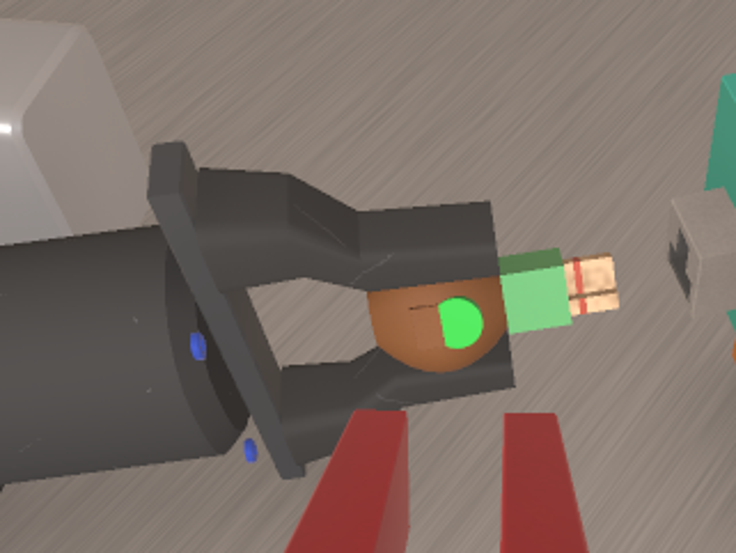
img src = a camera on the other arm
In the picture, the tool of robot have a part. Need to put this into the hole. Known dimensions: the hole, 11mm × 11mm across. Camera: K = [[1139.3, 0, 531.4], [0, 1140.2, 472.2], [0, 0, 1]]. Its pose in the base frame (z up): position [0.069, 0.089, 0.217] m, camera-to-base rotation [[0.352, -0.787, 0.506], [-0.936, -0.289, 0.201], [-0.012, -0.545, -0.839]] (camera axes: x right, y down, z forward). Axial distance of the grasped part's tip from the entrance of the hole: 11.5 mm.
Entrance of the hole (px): [680, 259]
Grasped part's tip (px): [614, 277]
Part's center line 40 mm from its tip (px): [416, 308]
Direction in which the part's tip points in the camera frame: [0.99, -0.15, -0.02]
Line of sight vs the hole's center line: 73°
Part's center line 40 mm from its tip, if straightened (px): [418, 320]

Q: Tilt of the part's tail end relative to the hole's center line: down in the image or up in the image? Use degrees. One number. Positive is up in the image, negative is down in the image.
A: 3

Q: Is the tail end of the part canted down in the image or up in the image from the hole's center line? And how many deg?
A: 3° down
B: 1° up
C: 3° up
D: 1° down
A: C

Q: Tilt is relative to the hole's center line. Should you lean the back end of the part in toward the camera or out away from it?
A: toward

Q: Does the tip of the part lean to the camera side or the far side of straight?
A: It leans to the camera side, by 10°.

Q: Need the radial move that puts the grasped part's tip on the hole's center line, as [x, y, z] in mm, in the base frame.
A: [-4.4, -3.2, 7.2]

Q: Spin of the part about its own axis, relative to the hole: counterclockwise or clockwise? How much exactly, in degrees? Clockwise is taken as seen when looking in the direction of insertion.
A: Counterclockwise, 31°

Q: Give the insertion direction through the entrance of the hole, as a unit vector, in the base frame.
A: [0.59, -0.81, 0.00]

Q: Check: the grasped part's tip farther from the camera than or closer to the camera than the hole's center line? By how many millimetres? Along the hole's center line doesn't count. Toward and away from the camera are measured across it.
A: Farther, 9.0 mm

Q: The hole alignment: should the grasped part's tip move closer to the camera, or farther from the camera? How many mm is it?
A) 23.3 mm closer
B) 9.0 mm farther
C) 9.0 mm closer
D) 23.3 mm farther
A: C
